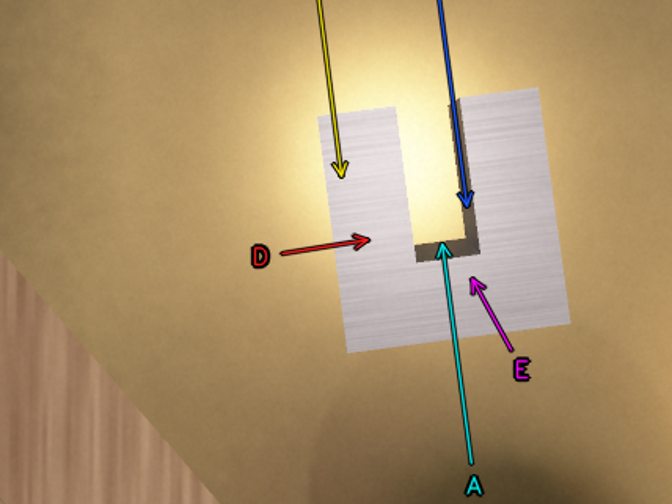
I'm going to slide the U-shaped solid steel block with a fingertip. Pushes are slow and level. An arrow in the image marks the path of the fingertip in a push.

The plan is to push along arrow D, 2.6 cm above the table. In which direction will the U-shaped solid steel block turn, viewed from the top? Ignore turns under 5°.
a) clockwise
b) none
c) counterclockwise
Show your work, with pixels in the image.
The push goes from (282, 253) to (367, 240).
In the image, it goes mostly right.
The center of mass is at (439, 222). Projected to the push's height, it's at (442, 225).
The push's line passes through the center of mass.
Pushing right, through the center of mass, slides it with almost no turn.
Answer: b
